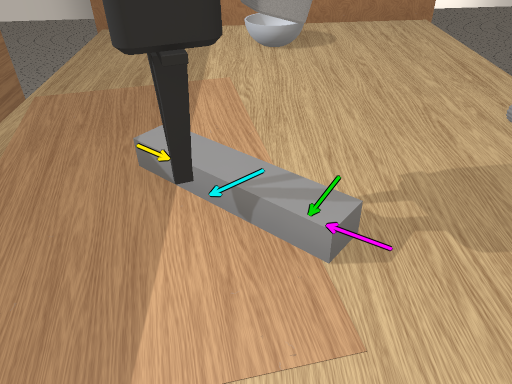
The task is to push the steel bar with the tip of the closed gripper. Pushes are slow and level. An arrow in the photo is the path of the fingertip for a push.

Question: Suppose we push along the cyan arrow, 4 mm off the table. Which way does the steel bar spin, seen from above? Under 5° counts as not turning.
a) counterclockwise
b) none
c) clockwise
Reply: a
